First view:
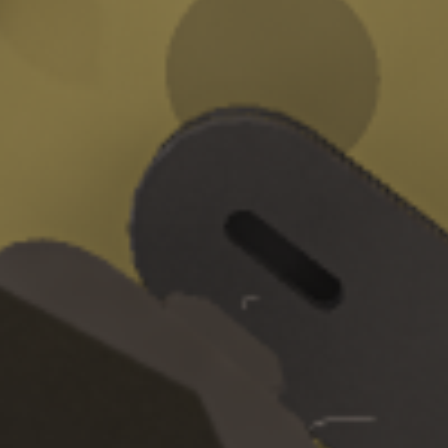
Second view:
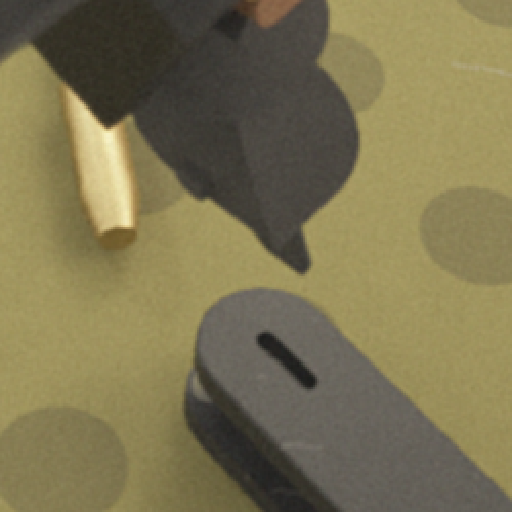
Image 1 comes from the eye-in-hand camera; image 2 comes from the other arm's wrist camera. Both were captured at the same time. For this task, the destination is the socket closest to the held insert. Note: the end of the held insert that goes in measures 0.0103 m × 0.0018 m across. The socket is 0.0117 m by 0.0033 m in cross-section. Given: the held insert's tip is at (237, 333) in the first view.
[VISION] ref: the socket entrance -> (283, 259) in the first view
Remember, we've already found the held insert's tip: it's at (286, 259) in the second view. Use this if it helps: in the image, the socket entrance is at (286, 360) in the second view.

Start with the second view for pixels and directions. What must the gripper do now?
Tilt the held insert's tail end 17° to the right and 8° away from the viewer, pivoting on its tip. Twist it 3° clockwise, as seen from its tail end. Move the held insert 3.6 mm to the right and 2.1 mm away from the viewer. Then push it straight in.
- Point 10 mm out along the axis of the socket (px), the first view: (285, 277)
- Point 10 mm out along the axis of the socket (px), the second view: (297, 321)
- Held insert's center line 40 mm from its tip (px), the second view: (225, 67)
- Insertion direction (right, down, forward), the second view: [-0.06, 0.57, 0.82]
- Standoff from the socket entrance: 25.5 mm
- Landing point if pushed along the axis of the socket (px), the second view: (259, 365)
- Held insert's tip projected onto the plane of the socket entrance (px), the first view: (240, 280)
